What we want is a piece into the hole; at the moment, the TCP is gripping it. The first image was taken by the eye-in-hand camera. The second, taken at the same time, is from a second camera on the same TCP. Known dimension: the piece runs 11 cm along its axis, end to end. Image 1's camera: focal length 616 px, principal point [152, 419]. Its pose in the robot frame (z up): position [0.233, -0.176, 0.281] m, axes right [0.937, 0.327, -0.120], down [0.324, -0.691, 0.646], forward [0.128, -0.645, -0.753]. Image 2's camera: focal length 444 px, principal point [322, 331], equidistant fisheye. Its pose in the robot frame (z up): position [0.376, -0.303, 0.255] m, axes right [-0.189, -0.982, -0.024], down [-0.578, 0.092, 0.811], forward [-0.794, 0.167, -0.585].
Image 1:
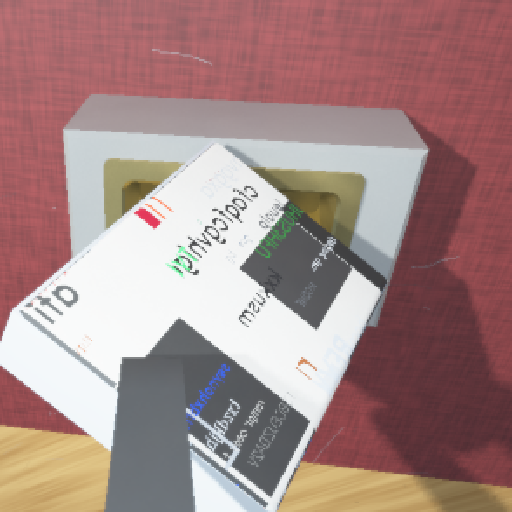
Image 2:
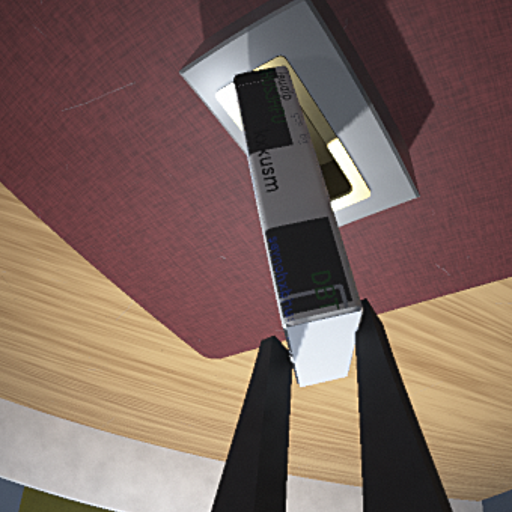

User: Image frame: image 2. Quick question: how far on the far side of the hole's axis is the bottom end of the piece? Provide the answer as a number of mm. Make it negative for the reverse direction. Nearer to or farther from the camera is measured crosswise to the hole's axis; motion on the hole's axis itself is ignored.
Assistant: -13
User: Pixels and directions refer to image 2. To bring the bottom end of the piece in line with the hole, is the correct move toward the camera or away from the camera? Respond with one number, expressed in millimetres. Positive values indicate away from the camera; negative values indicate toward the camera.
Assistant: +13
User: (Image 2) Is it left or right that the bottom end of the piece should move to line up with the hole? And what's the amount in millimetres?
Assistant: right, 15 mm
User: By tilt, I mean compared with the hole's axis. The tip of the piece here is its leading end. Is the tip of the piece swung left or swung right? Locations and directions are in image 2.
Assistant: It's swung left.
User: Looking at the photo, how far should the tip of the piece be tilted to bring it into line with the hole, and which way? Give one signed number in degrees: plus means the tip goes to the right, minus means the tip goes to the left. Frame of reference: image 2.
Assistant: 18°
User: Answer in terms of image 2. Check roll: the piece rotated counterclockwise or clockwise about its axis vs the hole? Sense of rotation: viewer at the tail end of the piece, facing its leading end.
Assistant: clockwise
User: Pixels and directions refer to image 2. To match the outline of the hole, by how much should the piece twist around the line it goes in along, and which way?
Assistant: Anticlockwise, 27°.
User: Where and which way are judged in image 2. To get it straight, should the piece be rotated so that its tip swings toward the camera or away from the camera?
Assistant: Away from the camera
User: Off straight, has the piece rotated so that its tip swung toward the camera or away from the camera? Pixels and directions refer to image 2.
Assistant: Toward the camera
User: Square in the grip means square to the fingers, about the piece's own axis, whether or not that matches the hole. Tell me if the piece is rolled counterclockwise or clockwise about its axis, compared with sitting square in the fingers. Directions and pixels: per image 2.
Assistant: clockwise
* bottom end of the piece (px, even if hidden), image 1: [284, 233]
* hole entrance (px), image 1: [227, 220]
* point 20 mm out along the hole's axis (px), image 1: [225, 243]
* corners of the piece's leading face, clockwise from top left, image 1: [214, 140], [389, 281], [349, 318], [187, 187]
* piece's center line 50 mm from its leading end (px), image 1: [227, 306]
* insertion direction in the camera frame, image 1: [0.12, -0.65, 0.75]
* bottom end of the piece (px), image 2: [268, 132]
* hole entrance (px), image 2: [298, 146]
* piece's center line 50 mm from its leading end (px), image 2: [289, 216]
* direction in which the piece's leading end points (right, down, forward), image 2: [-0.23, -0.92, 0.32]
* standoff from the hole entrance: 15 mm
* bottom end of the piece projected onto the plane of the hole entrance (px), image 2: [272, 118]
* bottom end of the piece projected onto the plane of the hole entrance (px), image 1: [283, 216]
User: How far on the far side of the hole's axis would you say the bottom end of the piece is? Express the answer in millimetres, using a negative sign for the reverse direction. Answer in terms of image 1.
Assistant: 0
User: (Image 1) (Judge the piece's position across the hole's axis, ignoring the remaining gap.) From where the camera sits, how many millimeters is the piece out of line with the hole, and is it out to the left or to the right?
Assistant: 20 mm, to the right
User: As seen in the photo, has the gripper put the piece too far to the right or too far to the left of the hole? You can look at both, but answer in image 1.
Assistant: It has put it too far to the right.
